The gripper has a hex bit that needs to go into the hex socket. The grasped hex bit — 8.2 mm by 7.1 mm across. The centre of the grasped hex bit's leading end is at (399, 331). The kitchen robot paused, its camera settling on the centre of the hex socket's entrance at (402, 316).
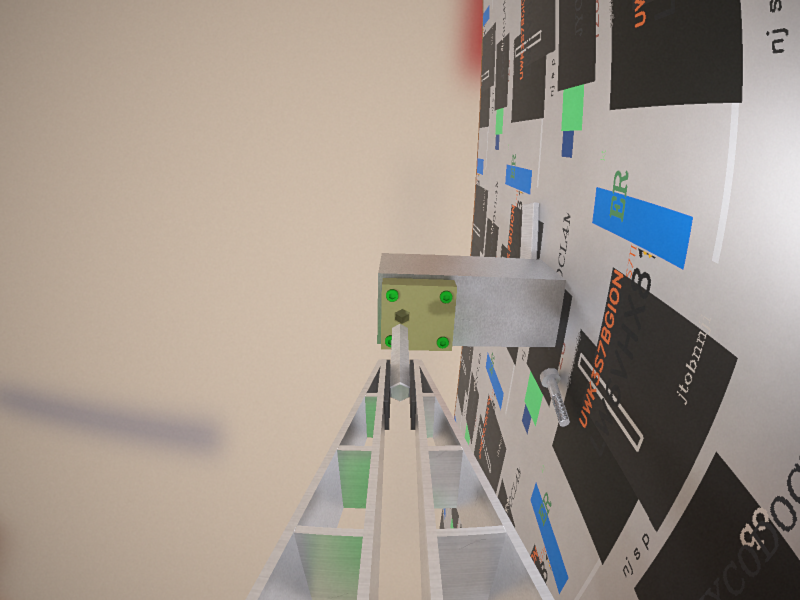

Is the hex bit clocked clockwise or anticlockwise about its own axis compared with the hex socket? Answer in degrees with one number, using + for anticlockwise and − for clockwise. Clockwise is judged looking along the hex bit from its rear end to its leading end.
2
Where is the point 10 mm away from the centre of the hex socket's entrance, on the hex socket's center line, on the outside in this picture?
(402, 324)
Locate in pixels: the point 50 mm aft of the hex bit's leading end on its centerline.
(399, 387)
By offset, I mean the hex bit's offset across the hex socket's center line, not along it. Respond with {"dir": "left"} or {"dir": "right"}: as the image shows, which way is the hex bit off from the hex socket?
{"dir": "left"}
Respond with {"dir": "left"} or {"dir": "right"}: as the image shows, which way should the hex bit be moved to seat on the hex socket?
{"dir": "right"}
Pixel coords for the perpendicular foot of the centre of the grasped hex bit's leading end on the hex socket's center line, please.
(402, 339)
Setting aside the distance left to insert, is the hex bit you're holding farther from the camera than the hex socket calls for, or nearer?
Nearer
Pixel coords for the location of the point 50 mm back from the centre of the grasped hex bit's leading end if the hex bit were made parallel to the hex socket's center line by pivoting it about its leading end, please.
(399, 387)
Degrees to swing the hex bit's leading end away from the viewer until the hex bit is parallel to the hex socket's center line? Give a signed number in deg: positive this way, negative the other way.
0
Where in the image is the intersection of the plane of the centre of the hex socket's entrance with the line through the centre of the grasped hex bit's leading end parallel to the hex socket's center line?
(399, 309)
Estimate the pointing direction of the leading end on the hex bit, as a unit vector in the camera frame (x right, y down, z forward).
[0.00, -0.33, 0.94]
